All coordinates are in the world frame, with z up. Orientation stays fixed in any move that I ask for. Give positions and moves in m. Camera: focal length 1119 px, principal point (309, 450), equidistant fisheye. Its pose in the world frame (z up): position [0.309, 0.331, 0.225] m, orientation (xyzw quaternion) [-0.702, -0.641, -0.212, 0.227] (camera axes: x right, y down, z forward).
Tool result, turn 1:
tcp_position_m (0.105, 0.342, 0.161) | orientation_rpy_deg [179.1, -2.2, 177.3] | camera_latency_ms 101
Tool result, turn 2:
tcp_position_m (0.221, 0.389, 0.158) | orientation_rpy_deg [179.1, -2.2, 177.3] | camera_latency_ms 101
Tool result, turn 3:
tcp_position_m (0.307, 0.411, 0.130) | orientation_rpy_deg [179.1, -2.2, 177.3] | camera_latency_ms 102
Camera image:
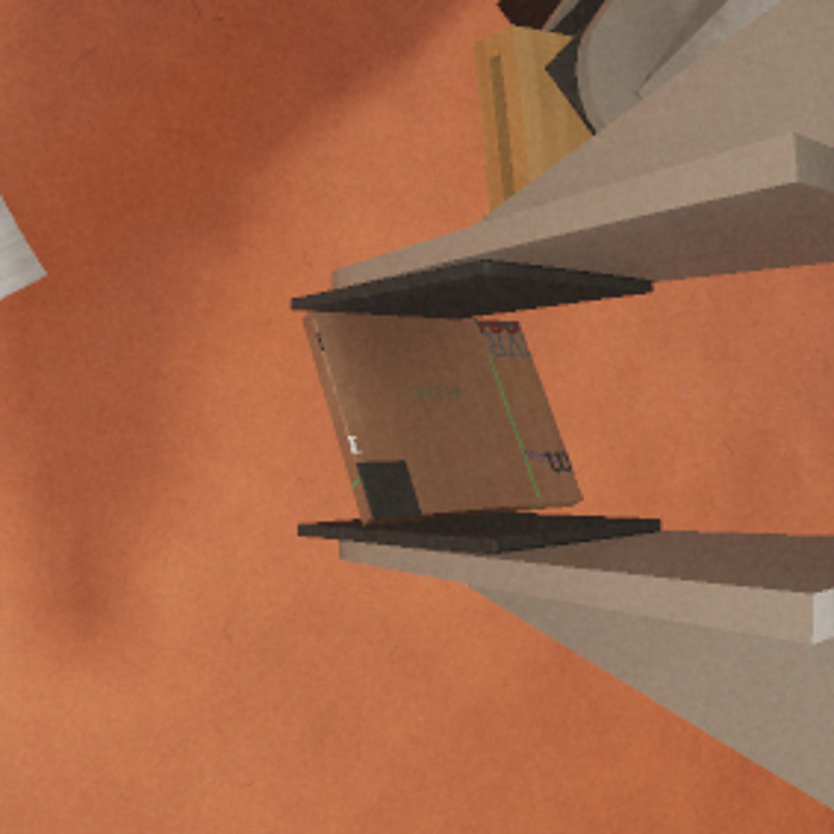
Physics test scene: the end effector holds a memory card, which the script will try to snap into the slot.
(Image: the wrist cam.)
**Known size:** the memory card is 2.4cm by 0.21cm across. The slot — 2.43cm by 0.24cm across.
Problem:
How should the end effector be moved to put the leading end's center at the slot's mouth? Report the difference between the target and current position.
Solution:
(-0.034, 0.001, -0.003)
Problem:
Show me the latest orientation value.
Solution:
[179.1, -2.2, 177.3]
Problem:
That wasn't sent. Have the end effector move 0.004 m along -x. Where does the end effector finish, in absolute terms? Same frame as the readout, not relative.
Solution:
(0.303, 0.411, 0.130)
